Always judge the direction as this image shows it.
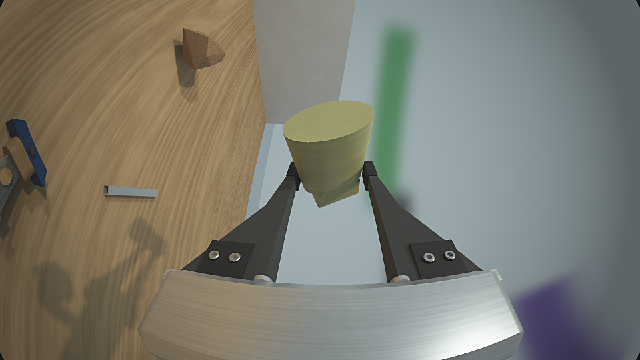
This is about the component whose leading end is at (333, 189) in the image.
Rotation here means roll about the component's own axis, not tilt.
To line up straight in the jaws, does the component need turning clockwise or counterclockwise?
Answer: clockwise
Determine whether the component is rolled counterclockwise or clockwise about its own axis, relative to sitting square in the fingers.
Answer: counterclockwise
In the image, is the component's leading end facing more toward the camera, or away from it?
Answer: away
